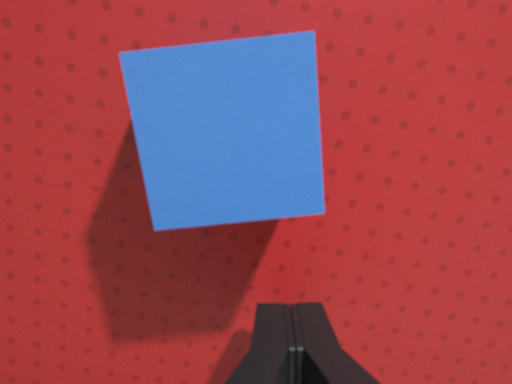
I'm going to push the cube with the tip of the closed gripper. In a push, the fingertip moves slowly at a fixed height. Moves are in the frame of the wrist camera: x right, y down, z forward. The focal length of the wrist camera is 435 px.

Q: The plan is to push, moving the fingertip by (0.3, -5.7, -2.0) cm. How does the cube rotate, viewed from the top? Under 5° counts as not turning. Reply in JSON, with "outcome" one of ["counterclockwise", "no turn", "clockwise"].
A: {"outcome": "counterclockwise"}

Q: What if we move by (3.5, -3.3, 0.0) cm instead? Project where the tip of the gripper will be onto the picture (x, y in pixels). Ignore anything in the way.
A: (401, 222)

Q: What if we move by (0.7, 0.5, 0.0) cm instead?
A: (311, 343)

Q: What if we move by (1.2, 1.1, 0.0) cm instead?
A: (326, 365)
